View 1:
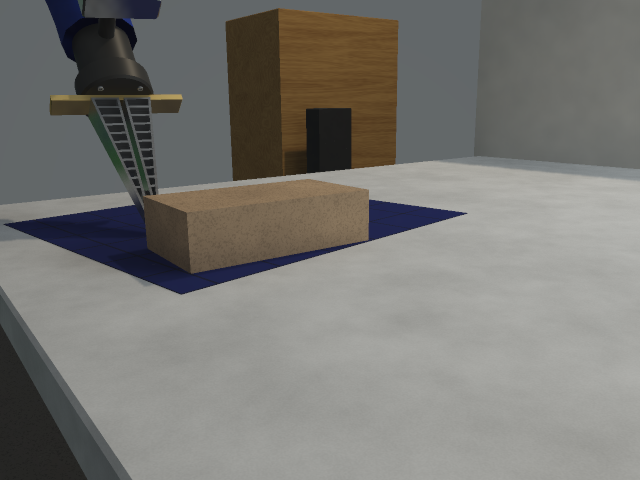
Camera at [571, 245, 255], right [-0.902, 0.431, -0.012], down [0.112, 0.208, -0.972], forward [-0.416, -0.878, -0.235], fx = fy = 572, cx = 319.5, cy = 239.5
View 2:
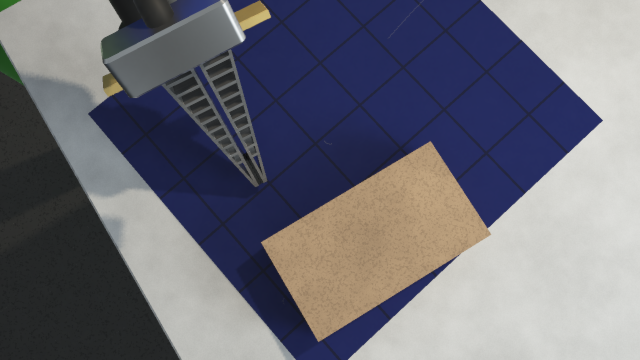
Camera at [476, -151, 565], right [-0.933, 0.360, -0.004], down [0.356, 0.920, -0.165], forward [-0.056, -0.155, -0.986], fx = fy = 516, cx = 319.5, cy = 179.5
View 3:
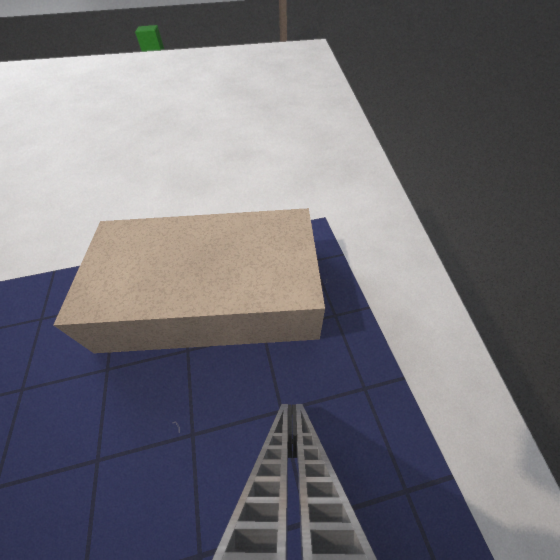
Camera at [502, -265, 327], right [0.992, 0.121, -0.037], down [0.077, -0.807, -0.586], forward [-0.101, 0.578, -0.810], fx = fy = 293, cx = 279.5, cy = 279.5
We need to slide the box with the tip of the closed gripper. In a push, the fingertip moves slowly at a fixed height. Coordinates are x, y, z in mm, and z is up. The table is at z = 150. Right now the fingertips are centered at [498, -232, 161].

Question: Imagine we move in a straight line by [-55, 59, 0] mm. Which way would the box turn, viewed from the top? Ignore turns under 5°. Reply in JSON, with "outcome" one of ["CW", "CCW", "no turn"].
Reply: {"outcome": "no turn"}

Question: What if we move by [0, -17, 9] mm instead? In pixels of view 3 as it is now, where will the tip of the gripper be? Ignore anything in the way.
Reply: [288, 448]

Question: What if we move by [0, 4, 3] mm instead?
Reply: [292, 404]

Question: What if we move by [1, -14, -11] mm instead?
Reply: [291, 446]

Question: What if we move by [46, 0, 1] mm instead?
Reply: [382, 424]

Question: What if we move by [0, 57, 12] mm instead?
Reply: [301, 308]
